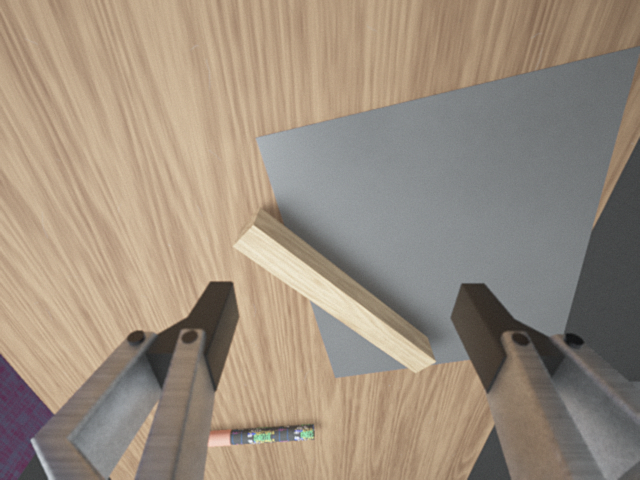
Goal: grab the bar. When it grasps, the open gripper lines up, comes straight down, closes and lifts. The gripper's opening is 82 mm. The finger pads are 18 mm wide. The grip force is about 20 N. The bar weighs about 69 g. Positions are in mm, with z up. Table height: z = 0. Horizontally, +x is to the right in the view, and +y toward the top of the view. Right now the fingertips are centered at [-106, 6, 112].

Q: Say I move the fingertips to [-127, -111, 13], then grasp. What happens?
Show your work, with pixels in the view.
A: Open fingertips: [258, 321] and [355, 321]
Their height above the table: 13 mm
Way in: a finger hits the bar at [358, 326].
Answer: A finger hits the bar on the way in.
